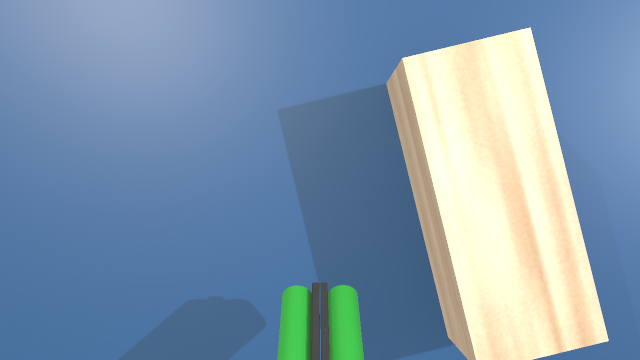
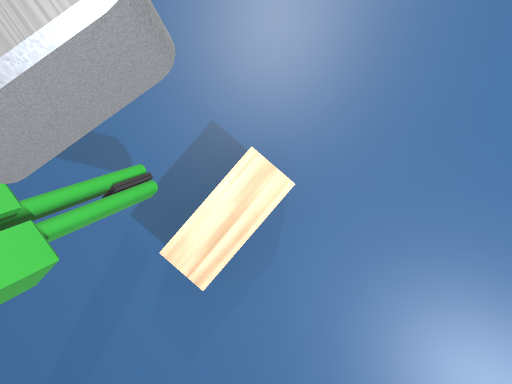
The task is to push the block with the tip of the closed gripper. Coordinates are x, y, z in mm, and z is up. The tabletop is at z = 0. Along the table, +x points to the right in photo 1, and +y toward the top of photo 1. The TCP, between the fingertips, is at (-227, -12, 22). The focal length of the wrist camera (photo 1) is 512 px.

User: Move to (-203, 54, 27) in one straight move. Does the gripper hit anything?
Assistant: Yes

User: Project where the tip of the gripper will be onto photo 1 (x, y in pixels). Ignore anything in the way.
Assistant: (428, 13)

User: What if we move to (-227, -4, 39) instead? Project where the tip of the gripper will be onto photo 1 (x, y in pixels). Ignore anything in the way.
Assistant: (320, 279)
